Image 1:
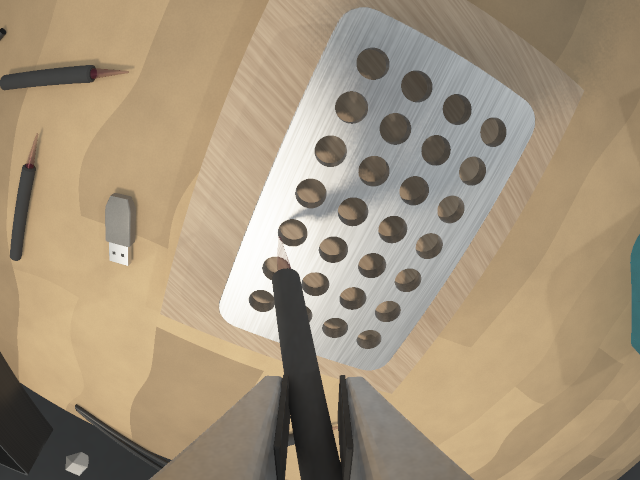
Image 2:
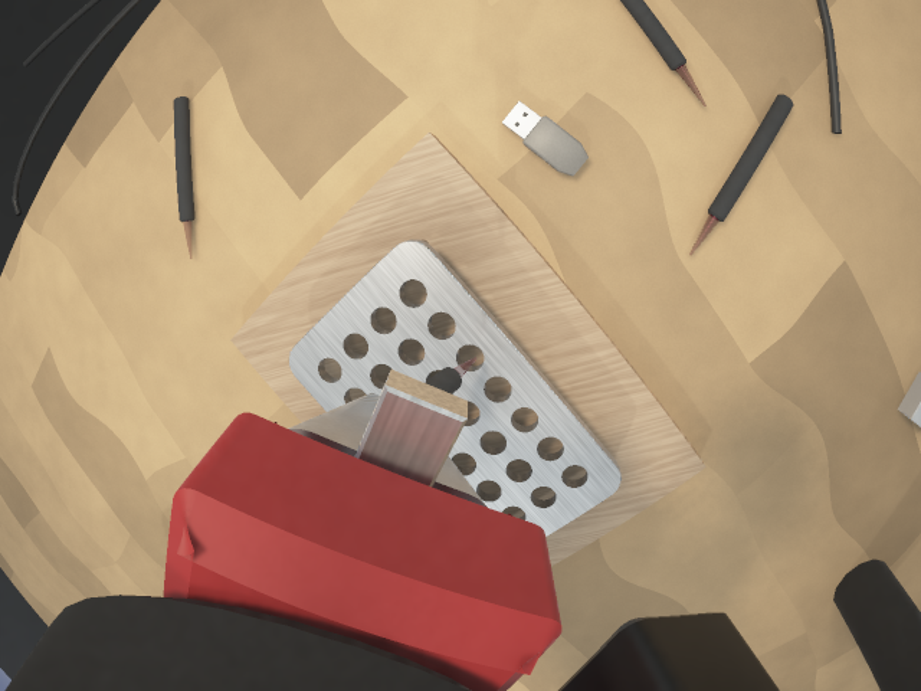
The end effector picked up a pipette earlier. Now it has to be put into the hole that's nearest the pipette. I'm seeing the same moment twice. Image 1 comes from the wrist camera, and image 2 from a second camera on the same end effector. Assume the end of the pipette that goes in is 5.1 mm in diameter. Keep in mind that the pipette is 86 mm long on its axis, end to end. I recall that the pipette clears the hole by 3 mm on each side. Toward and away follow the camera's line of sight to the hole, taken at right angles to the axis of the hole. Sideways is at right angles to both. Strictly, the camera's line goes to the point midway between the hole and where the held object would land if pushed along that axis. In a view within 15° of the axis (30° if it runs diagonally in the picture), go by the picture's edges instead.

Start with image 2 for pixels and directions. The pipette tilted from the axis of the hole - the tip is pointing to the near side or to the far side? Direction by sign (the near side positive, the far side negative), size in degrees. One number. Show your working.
Tip at (475, 358)
20 mm back along its center line: (451, 378)
If it were straight, that would be at (467, 375)
The difference has a component of 10.1 px to the far side
At about 2.76 px/mm, that's 10.1 / 2.76 = 3.7 mm
Its tail end leans asin(3.7 / 20) = 11° that way, so its tip points to the near side
So: 11
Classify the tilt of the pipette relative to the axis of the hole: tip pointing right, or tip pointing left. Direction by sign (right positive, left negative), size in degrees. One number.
13
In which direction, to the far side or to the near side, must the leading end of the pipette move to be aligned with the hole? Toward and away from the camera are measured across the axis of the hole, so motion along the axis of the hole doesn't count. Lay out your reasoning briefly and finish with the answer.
Image 2: tip at (475, 358), hole at (470, 358)
Image 1: tip at (279, 237), hole at (292, 233)
Let g be the gap along the axis, d the offset away from image 2's camera, and s the offset to the right in image 2
s ≈ 2.0 mm
In image 2 it looks -0.9 mm out along the axis: 0.33 g + 0.95 d - 0.01 s = -0.9
In image 1 it looks 2.4 mm out along the axis: 0.4 g - 0.16 d - 0.9 s = 2.4
Solving: g = 8.9 mm, d = -4.0 mm
So: far side
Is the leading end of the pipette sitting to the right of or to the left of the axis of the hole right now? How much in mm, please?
right, 2.0 mm
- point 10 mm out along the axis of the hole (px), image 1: (290, 244)
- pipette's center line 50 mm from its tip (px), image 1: (299, 358)
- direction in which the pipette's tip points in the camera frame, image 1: [-0.18, -0.60, 0.78]
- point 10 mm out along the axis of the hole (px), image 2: (466, 366)
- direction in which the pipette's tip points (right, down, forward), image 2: [0.43, -0.31, 0.84]
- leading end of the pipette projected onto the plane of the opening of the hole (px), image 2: (478, 351)
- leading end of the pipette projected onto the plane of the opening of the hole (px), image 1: (281, 228)
